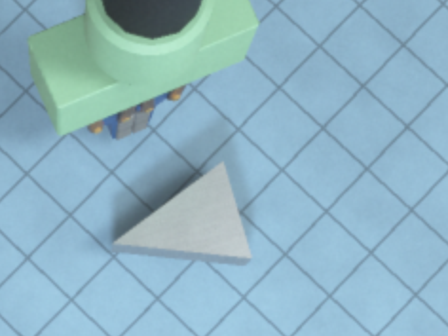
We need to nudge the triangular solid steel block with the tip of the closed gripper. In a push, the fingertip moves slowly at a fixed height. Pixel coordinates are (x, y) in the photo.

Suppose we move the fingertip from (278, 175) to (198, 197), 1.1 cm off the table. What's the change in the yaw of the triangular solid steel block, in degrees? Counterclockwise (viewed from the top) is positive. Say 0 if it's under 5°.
33
